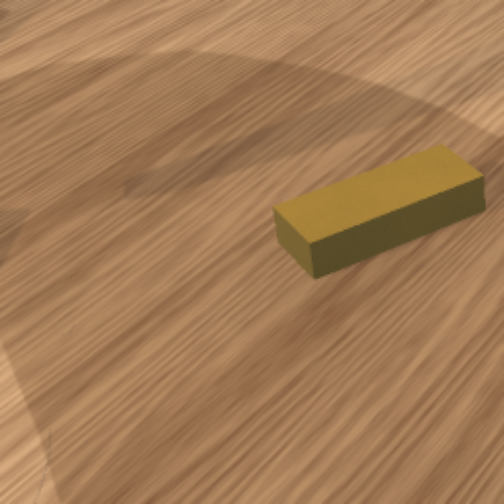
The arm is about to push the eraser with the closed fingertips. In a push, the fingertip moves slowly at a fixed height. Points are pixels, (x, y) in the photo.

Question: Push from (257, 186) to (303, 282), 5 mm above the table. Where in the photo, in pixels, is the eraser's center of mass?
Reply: (381, 208)

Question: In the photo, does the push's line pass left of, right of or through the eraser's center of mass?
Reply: Left of it

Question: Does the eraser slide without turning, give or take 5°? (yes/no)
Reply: no
